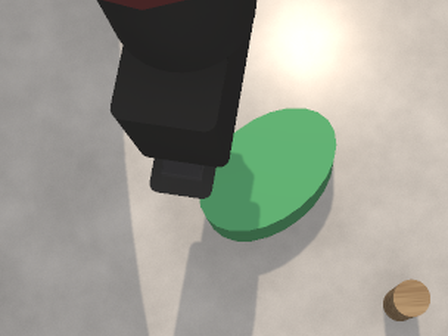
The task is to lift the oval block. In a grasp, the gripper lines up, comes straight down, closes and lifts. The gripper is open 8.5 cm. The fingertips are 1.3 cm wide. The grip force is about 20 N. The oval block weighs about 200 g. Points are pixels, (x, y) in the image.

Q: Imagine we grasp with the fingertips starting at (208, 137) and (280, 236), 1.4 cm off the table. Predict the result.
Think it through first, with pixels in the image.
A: Way in: clear.
The fingers overlap it by 3.0 cm from their tips.
Width at the pads: 6.3 cm
Once gripped, the pads press on it about 5° from head-on.
Weight: about 200 g
Center of mass: (269, 176), 1.7 cm horizontally from the middle of where it's gripped
The pads can hold that.
Answer: It's held firmly, and lifts cleanly.
